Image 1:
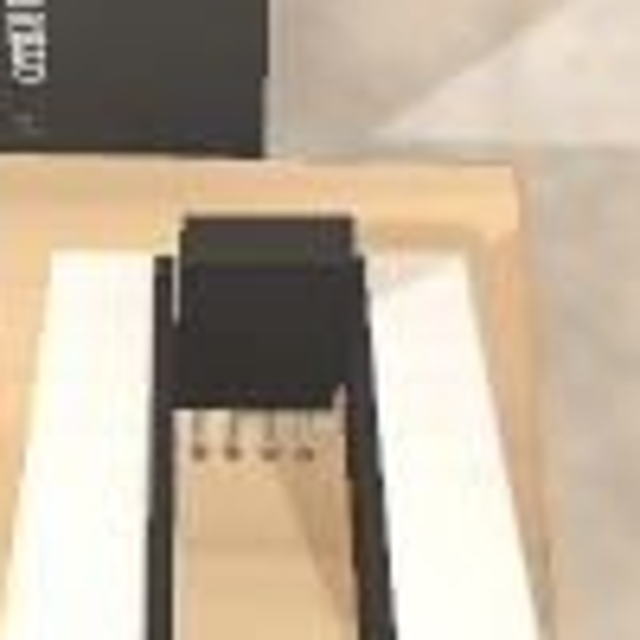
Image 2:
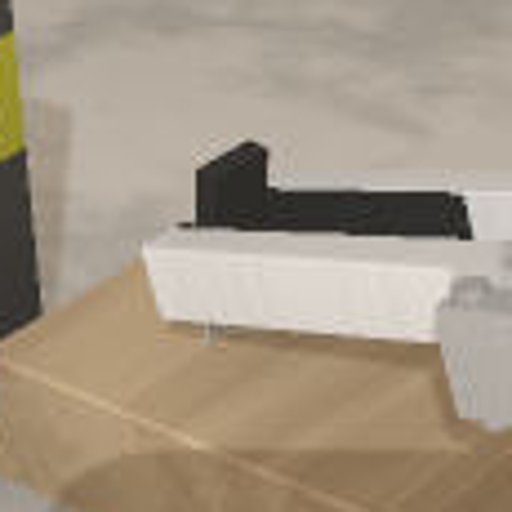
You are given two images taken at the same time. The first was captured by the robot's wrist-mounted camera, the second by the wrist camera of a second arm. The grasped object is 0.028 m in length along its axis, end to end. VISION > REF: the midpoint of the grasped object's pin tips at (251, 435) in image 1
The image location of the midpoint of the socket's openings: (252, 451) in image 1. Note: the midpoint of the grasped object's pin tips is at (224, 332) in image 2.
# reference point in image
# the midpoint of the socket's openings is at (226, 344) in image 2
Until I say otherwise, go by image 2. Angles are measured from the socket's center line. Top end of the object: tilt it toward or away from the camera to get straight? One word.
away
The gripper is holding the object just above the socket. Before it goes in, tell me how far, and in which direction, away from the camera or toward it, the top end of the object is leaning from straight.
2 degrees, toward the camera
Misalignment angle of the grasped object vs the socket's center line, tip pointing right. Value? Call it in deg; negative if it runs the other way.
-5
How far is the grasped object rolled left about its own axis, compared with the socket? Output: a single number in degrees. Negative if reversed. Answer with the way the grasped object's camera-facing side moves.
-2
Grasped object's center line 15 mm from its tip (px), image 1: (259, 335)
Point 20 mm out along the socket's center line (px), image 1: (256, 297)
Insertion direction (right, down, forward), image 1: [0.00, 0.73, 0.68]
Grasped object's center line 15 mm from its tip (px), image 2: (229, 241)
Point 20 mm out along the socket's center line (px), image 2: (221, 221)
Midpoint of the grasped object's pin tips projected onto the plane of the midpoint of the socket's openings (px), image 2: (225, 344)
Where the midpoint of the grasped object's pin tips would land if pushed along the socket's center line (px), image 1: (250, 450)
